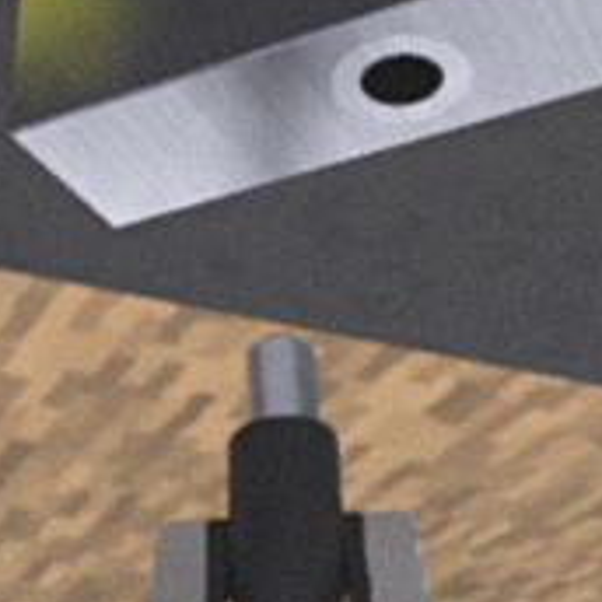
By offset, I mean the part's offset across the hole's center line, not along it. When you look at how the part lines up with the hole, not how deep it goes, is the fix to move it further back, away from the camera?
No
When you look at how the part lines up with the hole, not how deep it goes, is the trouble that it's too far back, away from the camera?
Yes
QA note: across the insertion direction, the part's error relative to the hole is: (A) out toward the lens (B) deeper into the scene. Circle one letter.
B
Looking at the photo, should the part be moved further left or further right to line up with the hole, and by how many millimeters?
Further right, 16 mm
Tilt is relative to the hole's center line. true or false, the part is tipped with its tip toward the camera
false
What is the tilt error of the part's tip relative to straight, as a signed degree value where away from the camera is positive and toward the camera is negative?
+7°
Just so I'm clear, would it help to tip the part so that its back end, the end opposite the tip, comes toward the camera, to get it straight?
No
